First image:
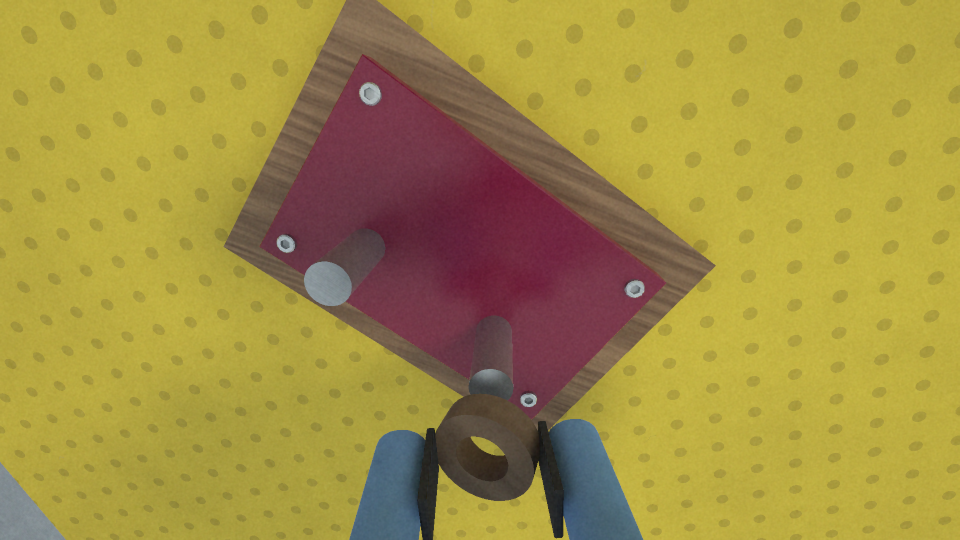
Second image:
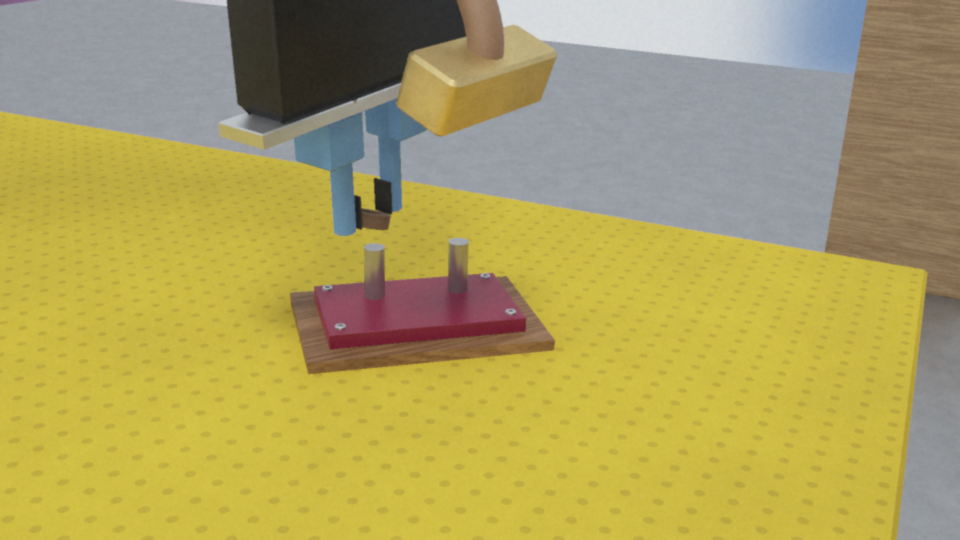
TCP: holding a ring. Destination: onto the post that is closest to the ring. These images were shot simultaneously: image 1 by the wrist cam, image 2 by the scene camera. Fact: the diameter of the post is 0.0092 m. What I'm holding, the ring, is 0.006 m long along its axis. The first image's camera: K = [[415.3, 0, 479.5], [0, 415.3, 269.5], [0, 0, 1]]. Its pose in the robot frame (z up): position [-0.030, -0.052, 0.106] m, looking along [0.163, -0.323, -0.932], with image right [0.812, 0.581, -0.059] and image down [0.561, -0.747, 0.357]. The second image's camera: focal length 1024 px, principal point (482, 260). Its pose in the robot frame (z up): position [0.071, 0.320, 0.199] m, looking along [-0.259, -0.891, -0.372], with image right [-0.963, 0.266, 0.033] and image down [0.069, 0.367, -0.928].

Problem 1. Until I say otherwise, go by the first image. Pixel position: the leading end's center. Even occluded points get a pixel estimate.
(492, 434)
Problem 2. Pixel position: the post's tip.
(490, 388)
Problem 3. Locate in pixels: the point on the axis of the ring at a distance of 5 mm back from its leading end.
(483, 454)
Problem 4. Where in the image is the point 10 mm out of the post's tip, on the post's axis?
(488, 422)
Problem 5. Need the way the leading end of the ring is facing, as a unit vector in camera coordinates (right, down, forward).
[0.33, -0.35, 0.88]
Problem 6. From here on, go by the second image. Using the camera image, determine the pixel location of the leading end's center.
(367, 225)
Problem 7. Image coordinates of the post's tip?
(374, 247)
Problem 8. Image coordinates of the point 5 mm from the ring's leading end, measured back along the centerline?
(369, 214)
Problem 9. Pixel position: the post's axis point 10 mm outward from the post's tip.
(374, 225)
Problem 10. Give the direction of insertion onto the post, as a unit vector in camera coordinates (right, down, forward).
[-0.03, 0.93, 0.37]
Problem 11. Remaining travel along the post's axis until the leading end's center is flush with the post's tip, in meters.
0.0094 m
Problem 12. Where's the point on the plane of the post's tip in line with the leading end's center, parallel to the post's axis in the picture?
(367, 245)
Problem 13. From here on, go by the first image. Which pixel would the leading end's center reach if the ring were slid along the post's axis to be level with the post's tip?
(493, 402)
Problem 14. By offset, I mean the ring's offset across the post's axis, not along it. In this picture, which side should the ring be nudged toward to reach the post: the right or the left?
It should be nudged toward the left.
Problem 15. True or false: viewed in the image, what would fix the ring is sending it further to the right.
False
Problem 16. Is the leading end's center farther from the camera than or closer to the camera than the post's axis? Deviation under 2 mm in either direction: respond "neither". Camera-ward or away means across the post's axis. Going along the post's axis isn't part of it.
Farther
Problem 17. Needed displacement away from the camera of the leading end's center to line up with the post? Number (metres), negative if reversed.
-0.0034
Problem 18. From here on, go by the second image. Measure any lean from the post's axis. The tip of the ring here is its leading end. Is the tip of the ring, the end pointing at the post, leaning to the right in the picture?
No
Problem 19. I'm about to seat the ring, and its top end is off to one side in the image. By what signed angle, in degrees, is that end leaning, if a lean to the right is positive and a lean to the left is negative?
11°
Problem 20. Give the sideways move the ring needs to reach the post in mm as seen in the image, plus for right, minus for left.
+2.9 mm
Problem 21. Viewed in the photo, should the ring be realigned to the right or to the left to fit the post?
Right
